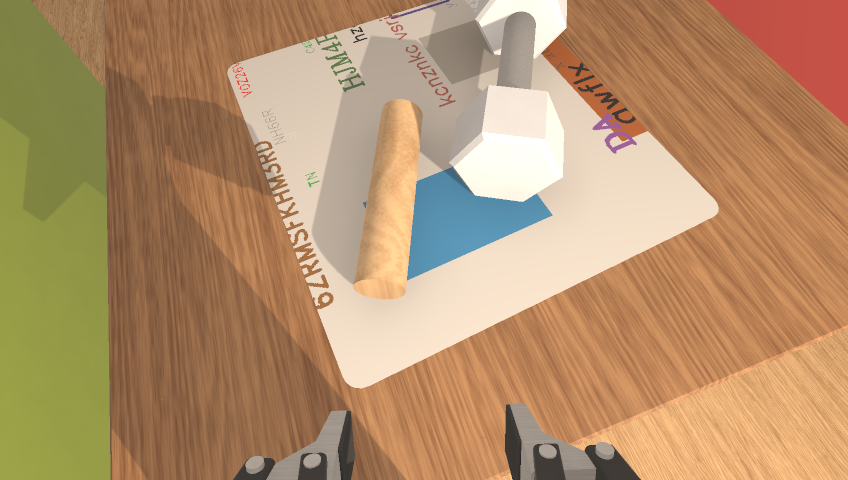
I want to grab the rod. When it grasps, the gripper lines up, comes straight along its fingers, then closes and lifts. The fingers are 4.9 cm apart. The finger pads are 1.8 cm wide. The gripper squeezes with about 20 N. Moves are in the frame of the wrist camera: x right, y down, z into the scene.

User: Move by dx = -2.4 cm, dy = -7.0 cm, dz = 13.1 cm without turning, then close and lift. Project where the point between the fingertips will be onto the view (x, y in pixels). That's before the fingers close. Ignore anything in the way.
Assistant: (387, 225)

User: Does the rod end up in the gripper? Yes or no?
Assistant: Yes

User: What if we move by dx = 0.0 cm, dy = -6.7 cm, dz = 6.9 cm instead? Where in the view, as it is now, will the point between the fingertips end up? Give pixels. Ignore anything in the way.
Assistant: (427, 227)
